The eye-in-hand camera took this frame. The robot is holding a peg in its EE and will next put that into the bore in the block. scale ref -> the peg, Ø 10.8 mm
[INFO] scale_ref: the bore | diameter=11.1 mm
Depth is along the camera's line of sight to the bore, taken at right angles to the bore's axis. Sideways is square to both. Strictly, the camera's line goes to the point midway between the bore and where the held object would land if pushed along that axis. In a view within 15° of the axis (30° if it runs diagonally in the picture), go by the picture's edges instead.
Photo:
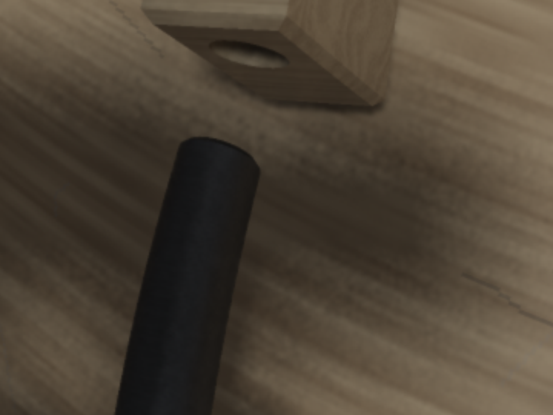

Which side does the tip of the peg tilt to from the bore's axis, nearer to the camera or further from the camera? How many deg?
further, 13 degrees
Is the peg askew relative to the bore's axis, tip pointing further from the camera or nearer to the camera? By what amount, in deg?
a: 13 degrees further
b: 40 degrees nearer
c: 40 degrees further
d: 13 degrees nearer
a
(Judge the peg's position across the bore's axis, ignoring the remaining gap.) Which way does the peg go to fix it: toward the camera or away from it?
Away from the camera, 2.5 mm.
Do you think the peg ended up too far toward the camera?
Yes
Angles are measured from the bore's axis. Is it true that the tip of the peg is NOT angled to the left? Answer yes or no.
yes
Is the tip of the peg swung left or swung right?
It's swung right.
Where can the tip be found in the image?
(221, 153)
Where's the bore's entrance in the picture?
(248, 54)
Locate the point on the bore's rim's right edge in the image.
(289, 63)
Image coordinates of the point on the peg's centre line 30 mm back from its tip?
(166, 392)
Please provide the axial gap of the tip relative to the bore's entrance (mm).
13.7 mm
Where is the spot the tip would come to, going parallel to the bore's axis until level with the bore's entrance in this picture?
(239, 47)
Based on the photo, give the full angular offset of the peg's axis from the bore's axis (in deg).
14 degrees
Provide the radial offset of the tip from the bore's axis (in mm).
2.9 mm
